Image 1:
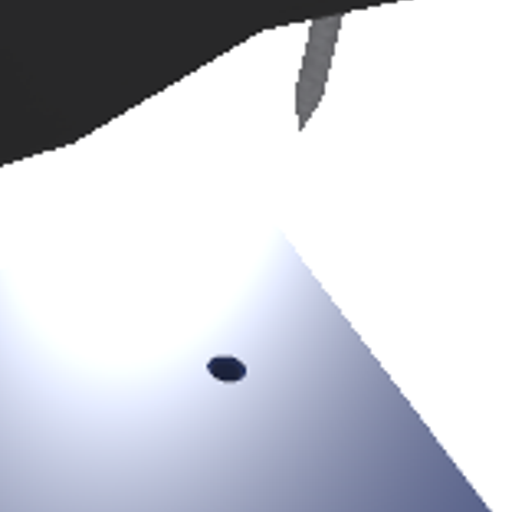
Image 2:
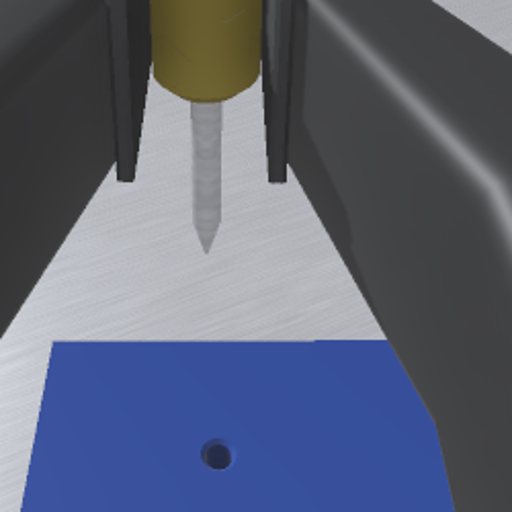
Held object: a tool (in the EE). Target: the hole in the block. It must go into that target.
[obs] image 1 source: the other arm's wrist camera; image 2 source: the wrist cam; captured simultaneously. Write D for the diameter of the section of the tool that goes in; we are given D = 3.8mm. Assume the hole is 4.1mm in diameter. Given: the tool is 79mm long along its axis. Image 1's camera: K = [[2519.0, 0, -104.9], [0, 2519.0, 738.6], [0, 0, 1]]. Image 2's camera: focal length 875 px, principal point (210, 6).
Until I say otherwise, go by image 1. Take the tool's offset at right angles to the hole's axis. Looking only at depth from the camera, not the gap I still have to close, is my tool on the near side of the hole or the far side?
It's on the far side.
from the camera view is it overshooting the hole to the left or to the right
to the right
